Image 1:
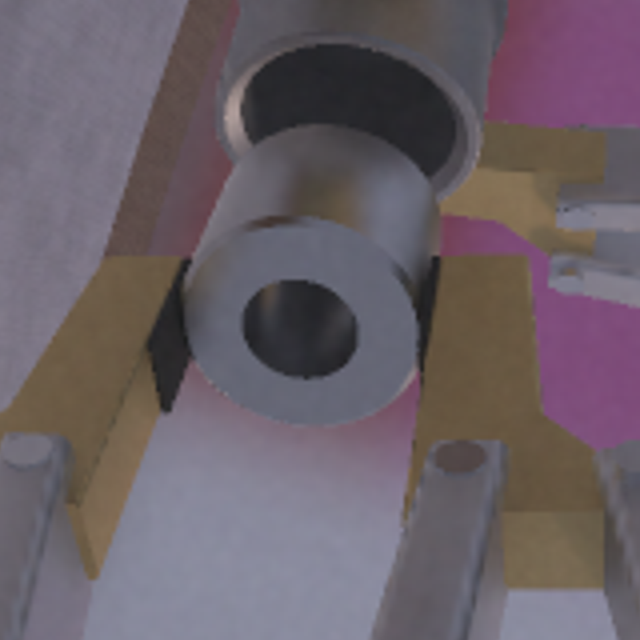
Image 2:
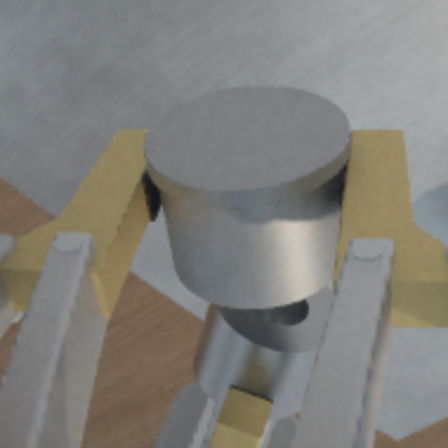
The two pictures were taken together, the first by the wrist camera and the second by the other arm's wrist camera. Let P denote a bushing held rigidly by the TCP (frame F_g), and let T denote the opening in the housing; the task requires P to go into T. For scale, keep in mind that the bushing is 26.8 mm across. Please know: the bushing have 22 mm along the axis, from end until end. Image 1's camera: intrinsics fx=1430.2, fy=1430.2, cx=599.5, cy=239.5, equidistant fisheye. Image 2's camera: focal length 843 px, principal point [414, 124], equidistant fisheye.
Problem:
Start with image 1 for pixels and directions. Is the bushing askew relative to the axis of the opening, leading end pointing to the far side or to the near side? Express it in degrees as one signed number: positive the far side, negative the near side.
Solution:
+20
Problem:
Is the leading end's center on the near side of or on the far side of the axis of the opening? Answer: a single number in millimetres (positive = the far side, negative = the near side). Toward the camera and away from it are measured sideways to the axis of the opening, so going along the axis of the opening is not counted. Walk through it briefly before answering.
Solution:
Image 1: leading end at [330, 226], opening at [345, 134]
Image 2: leading end at [279, 303], opening at [260, 252]
Let g be the gap along the axis, d the offset away from image 1's camera, and s the offset to the right in image 1
s ≈ 0.3 mm
In image 1 it looks 11.1 mm out along the axis: 0.73 g + 0.68 d = 11.1
In image 2 it looks 2.3 mm across the axis (right is positive): 1.0 d - 0.06 s = 2.3
Solving: g = 13.0 mm, d = 2.3 mm
Final answer: +2.3
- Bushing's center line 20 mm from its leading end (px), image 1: [303, 319]
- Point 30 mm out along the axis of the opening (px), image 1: [307, 332]
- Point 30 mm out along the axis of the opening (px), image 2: [275, 363]
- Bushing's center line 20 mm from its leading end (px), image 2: [255, 367]
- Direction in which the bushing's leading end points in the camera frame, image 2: [0.35, -0.82, -0.45]
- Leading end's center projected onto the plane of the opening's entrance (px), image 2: [272, 252]
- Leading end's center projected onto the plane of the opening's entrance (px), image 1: [345, 147]
